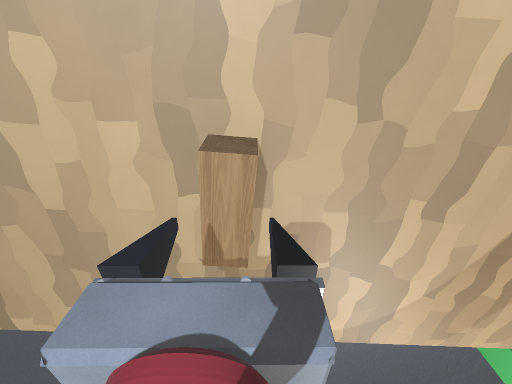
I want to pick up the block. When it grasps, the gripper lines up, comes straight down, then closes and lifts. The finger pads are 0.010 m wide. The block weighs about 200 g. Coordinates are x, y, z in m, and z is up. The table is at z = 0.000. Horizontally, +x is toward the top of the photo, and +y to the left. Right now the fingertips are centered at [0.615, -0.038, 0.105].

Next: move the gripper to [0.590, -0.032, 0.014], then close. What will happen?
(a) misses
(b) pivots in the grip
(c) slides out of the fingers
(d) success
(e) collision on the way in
d
